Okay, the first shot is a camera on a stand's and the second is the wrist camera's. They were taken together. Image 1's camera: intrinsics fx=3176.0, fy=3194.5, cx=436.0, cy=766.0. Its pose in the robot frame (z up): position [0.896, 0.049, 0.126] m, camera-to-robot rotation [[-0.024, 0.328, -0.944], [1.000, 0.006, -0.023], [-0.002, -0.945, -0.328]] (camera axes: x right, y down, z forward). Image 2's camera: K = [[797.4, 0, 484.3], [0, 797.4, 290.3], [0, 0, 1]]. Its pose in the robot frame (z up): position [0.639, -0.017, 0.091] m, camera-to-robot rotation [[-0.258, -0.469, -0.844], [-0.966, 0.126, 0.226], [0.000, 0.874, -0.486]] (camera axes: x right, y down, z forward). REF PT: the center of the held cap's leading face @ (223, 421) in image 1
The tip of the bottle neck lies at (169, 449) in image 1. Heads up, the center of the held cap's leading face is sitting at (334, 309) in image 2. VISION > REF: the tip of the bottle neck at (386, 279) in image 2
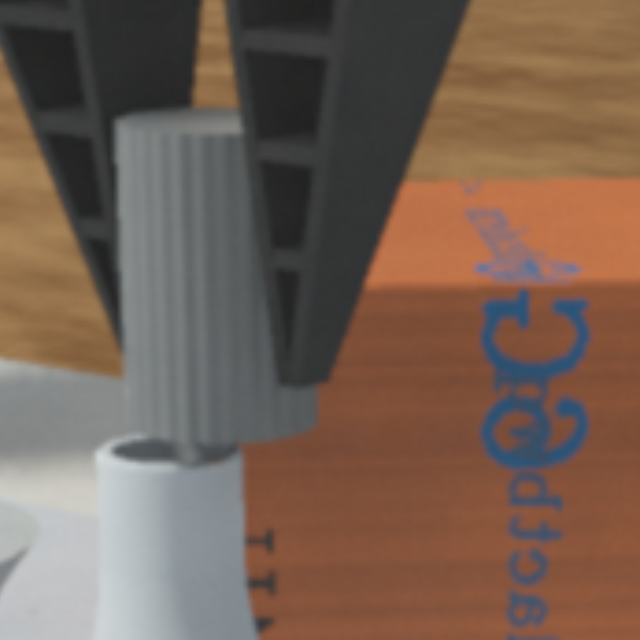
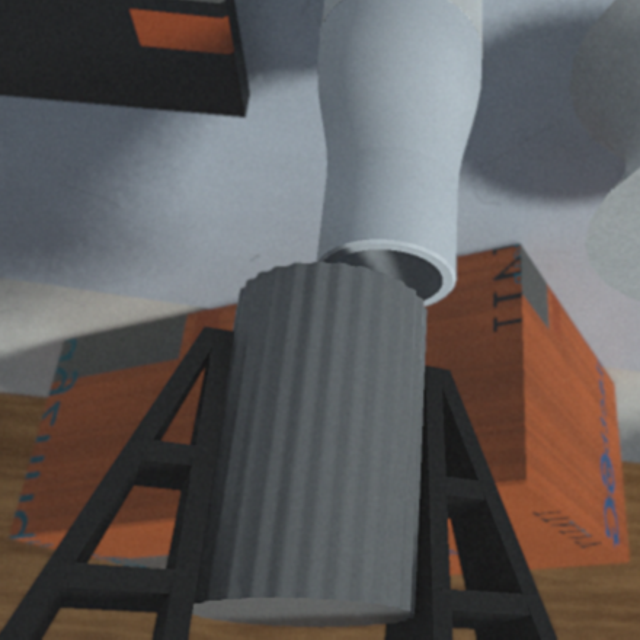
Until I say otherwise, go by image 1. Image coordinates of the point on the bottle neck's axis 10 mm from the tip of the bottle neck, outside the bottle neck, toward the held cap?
(166, 355)

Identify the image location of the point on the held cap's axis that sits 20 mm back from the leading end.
(218, 230)

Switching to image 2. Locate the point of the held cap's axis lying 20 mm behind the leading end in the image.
(315, 491)

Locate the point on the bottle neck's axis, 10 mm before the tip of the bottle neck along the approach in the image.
(380, 362)

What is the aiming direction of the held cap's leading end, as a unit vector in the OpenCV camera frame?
[0.00, -0.87, 0.49]

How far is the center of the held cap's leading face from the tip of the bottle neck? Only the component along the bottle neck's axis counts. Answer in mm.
3.1 mm

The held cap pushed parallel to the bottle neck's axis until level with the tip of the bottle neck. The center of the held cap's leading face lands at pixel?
(336, 284)

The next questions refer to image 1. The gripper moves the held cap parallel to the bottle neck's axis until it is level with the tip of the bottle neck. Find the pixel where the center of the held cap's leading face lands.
(223, 450)

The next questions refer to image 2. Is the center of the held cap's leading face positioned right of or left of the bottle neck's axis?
left

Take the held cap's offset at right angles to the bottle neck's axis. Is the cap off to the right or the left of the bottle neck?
It's off to the left.

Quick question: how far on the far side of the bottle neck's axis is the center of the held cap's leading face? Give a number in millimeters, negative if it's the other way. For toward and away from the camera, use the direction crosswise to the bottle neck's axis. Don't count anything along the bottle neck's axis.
2.2

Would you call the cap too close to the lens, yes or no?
No

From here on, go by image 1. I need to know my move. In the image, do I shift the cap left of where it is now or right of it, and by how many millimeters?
Left of it, 5.7 mm

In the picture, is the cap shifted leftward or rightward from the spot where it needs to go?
It's shifted rightward.
